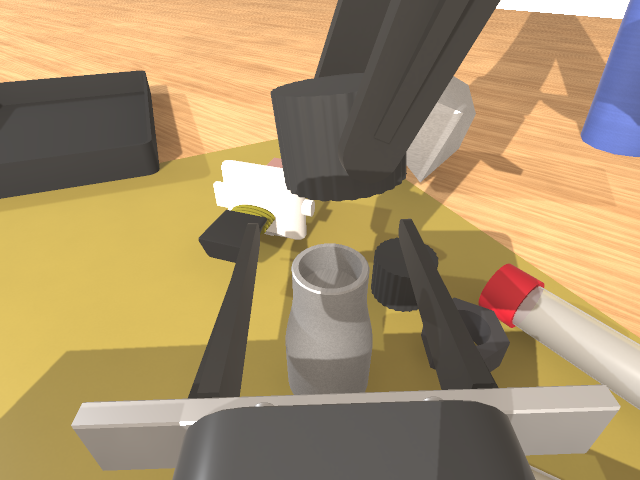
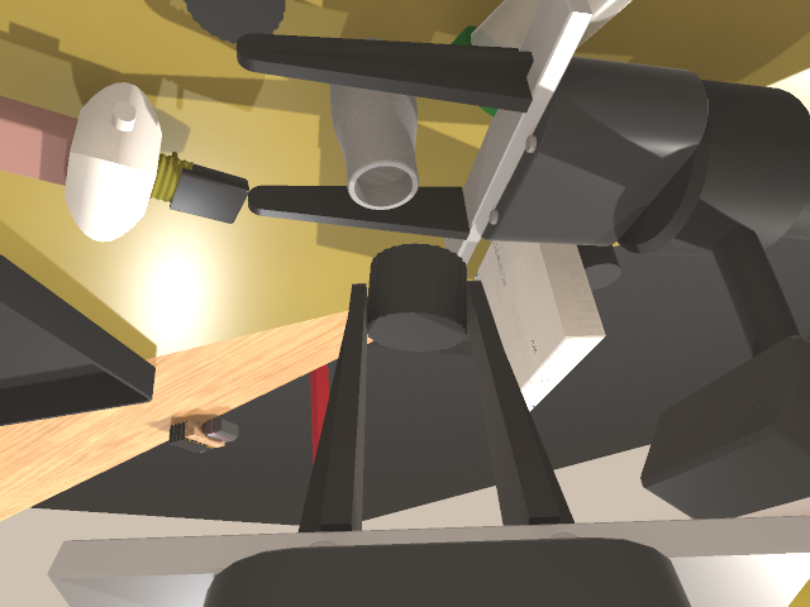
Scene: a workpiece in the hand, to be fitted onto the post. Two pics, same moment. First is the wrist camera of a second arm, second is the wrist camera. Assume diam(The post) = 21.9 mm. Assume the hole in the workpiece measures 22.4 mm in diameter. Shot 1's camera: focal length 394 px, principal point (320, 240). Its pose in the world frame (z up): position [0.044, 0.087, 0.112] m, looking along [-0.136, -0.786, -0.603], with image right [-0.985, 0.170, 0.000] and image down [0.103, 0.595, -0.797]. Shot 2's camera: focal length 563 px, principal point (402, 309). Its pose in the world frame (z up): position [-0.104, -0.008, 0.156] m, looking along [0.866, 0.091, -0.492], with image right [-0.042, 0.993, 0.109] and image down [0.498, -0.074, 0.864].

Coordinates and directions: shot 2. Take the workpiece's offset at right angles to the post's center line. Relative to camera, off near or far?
Near

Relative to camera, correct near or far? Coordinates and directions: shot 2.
Far
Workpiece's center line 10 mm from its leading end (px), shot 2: (417, 301)
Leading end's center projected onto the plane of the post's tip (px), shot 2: (405, 182)
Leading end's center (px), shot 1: (345, 176)
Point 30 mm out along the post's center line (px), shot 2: (393, 268)
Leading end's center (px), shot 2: (418, 268)
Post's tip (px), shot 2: (383, 187)
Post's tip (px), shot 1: (330, 266)
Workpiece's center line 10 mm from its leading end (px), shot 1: (341, 131)
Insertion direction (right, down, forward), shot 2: [-0.11, -0.86, 0.49]

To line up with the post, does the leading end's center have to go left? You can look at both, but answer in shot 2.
Yes

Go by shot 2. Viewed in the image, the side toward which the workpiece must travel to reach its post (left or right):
Left

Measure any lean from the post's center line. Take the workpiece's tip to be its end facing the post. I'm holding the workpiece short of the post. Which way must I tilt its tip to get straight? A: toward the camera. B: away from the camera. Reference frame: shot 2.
B
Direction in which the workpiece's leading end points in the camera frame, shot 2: [0.05, -0.90, 0.42]

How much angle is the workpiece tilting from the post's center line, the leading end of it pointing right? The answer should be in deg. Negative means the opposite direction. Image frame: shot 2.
+9

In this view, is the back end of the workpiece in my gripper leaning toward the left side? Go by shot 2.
Yes
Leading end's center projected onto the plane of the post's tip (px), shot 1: (340, 281)
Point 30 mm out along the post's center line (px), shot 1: (332, 169)

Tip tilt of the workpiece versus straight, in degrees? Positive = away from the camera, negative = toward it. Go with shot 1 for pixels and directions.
-8°

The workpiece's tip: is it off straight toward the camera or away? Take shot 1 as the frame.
Toward, by 8°.
